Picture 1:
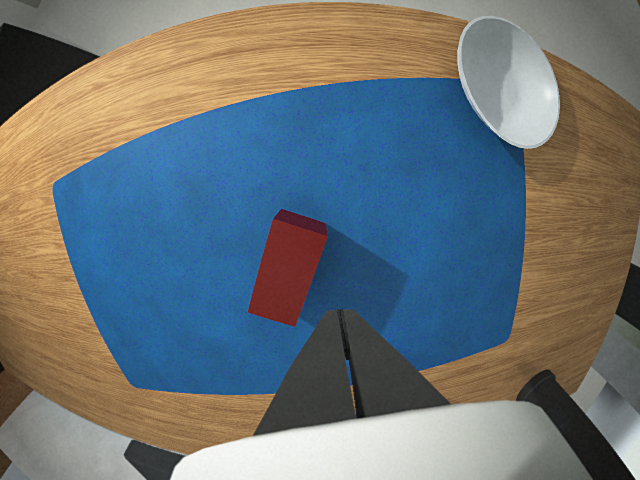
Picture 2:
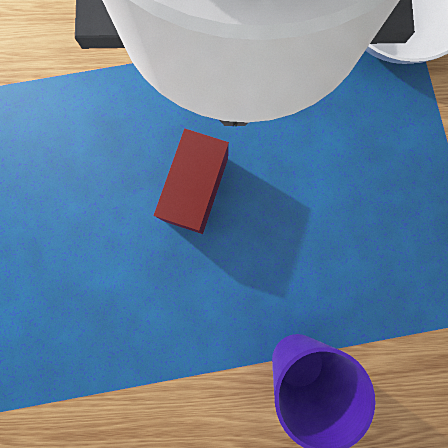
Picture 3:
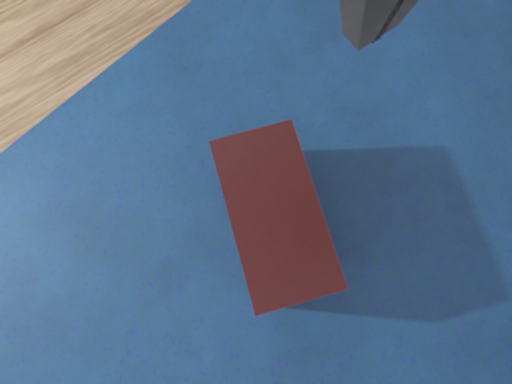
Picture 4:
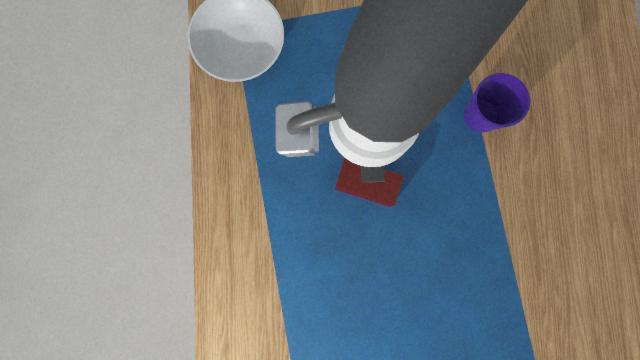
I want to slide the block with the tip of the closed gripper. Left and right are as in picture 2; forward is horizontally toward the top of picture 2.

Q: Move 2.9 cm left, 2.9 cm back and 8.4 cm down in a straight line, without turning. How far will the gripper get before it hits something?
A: About 8.7 cm
